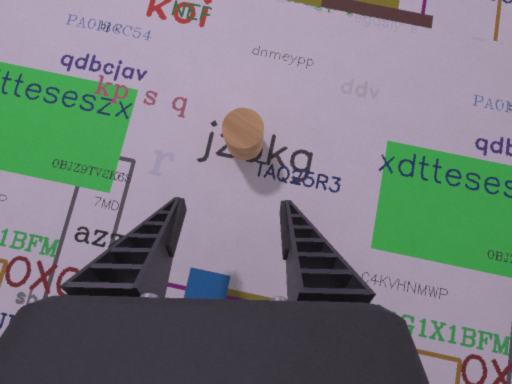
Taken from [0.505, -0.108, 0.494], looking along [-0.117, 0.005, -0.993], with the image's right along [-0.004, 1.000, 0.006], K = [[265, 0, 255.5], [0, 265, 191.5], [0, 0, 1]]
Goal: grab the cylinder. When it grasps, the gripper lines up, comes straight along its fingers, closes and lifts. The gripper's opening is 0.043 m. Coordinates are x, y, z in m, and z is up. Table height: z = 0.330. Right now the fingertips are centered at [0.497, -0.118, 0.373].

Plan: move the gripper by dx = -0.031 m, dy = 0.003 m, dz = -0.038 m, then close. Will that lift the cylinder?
No

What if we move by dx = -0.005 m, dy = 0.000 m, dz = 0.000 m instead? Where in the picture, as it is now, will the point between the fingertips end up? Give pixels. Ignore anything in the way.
[233, 194]

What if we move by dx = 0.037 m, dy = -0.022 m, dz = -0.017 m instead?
[190, 279]

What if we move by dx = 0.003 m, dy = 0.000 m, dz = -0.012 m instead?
[234, 212]

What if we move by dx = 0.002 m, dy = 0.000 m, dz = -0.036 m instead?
[237, 212]

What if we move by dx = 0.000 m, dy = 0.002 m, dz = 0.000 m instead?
[236, 204]

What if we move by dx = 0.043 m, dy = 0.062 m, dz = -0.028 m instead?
[350, 287]
